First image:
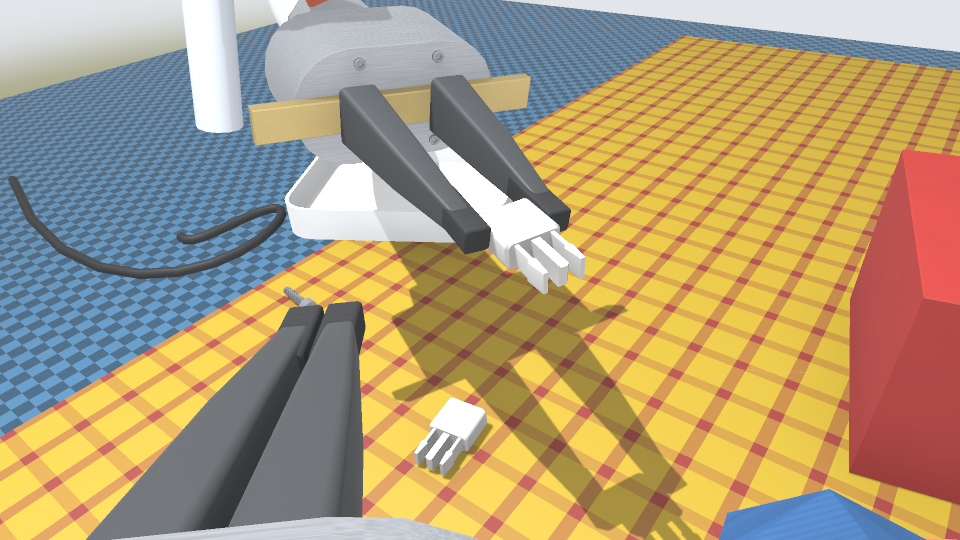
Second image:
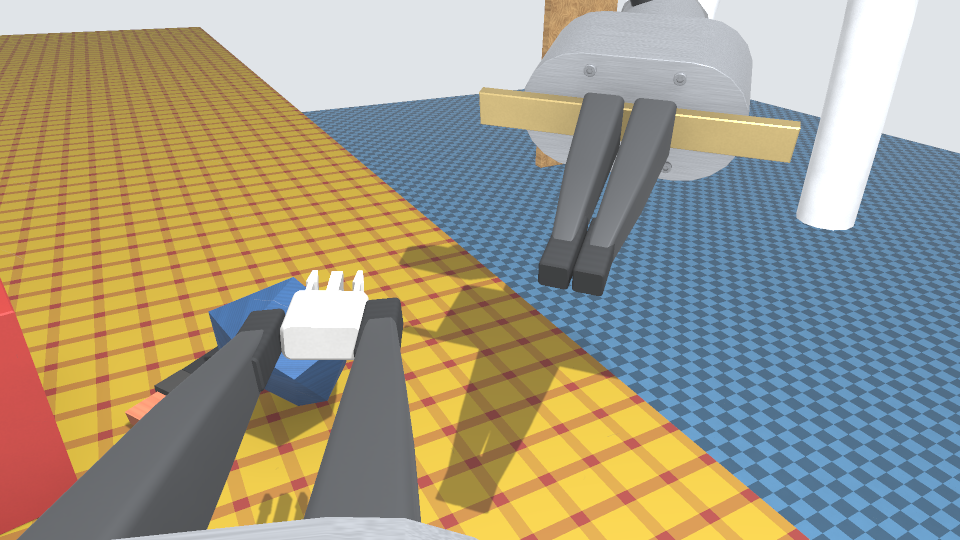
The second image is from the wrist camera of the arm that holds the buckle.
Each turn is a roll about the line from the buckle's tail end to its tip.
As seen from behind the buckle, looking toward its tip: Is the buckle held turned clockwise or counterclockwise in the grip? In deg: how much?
7° clockwise
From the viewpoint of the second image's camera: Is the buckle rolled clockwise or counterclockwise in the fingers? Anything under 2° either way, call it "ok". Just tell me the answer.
clockwise
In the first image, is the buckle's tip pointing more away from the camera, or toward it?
toward
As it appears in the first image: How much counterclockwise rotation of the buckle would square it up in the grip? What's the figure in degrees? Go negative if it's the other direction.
-7
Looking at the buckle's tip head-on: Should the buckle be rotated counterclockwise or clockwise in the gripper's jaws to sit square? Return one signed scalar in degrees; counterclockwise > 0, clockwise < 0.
-7
